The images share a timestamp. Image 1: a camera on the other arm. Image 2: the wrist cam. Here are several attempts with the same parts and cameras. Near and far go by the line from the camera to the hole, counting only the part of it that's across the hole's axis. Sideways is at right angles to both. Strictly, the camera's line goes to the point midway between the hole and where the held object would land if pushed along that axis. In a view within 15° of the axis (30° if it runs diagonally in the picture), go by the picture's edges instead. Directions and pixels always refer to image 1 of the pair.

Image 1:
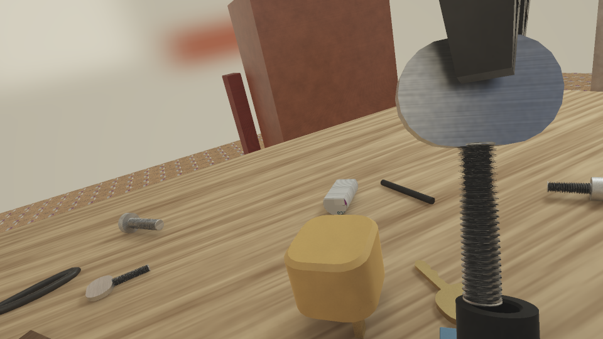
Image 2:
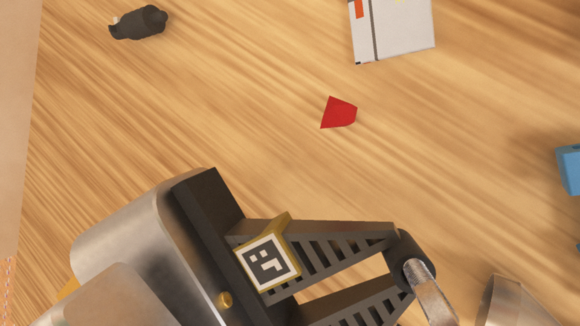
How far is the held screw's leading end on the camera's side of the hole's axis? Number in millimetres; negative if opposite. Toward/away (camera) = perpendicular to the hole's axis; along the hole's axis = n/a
-0.1
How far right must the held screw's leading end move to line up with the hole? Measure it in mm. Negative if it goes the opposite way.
1.8
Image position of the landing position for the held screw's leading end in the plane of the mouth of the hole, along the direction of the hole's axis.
[482, 302]

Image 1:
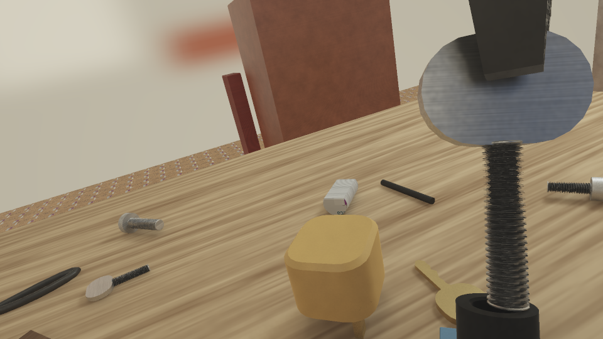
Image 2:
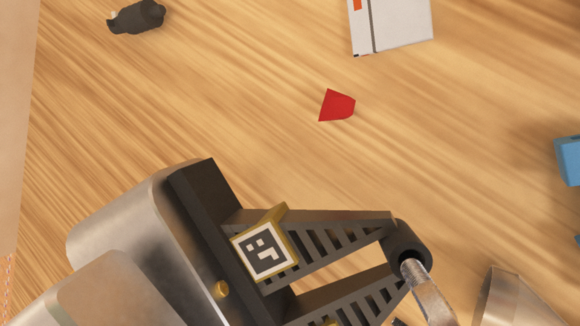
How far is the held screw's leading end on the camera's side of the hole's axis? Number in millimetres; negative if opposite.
0.2
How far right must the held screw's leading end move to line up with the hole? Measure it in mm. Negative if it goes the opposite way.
-1.8
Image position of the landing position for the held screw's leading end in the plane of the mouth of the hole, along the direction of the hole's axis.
[507, 306]
